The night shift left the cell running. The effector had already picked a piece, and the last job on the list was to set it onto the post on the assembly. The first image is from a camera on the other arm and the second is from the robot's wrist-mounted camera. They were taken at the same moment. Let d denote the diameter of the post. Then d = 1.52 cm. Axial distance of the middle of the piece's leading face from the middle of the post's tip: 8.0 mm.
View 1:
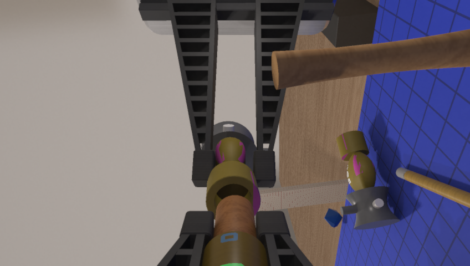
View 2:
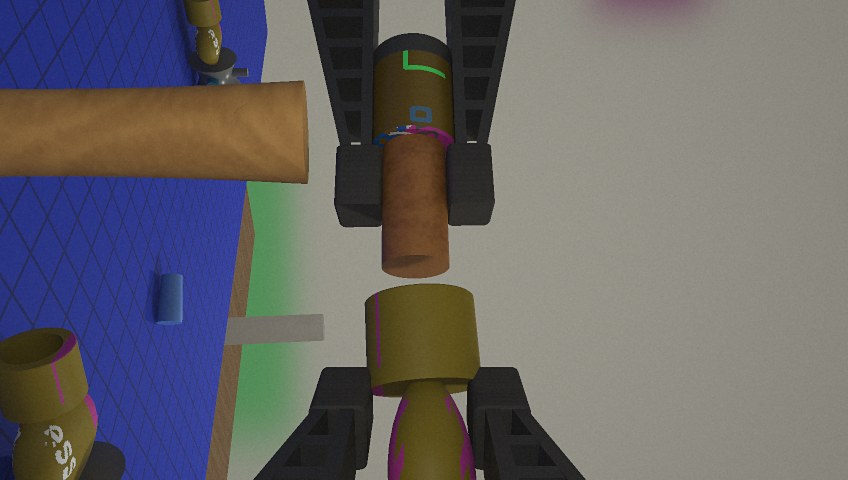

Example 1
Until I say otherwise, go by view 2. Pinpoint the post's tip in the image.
[415, 267]
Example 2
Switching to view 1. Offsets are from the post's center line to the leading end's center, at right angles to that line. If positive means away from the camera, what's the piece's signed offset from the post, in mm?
-1 mm
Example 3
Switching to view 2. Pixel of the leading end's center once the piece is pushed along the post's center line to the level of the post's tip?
[418, 266]
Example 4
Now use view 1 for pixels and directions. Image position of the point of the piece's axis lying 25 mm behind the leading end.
[231, 178]
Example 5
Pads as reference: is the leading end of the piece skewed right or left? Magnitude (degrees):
4° right
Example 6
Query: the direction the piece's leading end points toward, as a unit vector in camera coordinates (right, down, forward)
[0.05, 0.26, -0.97]
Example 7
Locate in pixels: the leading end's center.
[233, 201]
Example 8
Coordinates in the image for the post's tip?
[235, 212]
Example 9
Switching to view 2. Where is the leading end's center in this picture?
[419, 300]
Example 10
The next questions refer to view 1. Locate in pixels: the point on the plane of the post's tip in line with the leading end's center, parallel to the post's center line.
[233, 210]
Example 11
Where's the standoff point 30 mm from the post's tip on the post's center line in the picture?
[235, 182]
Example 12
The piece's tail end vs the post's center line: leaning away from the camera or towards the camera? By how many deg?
0°
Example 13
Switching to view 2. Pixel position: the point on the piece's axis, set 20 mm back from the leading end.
[425, 394]
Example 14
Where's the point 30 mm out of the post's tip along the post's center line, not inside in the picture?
[417, 405]
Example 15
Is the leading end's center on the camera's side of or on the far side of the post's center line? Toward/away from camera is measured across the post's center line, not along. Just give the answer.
camera's side
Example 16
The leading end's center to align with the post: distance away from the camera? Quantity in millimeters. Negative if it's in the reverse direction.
1
